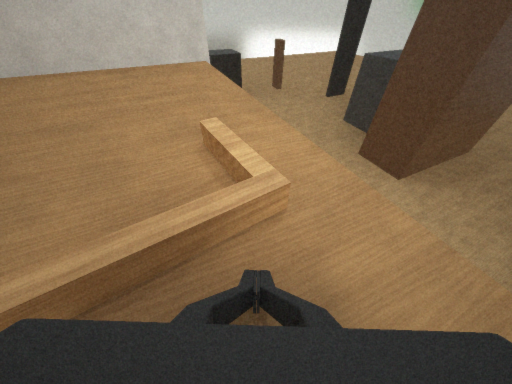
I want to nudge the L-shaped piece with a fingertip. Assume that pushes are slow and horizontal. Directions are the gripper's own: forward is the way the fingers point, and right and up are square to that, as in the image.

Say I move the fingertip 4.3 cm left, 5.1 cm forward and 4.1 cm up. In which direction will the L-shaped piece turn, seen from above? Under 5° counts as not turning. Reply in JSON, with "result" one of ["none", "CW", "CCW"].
{"result": "none"}
